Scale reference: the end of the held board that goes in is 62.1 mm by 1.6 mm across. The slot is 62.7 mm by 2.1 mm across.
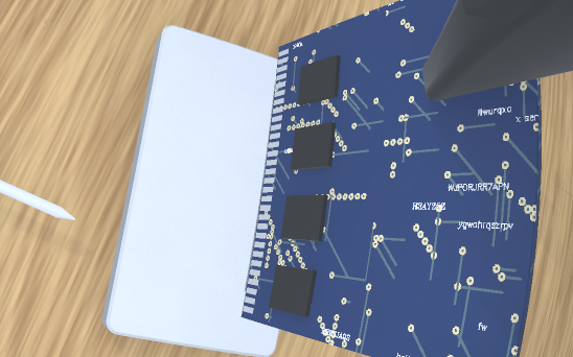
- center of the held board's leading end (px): (266, 177)
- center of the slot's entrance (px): (266, 183)
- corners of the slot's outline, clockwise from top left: (275, 85), (281, 87), (252, 290), (245, 288)
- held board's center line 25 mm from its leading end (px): (349, 170)
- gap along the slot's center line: 31 mm
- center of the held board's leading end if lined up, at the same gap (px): (326, 163)
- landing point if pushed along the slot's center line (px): (214, 195)
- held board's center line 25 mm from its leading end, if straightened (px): (330, 154)
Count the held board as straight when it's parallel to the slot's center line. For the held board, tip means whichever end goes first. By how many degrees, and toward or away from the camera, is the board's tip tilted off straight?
8 degrees, toward the camera.
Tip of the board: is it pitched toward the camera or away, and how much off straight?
Toward, 8°
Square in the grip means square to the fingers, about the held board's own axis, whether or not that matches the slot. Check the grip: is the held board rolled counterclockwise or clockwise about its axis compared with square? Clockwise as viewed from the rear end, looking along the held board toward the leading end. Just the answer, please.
clockwise
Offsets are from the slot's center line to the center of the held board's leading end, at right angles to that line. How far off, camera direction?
17 mm too close to the camera.
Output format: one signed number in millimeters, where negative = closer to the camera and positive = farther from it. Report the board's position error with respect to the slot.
-17
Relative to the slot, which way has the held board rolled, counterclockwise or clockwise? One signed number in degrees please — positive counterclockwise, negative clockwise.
2
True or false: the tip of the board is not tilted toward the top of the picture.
False
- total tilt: 12°
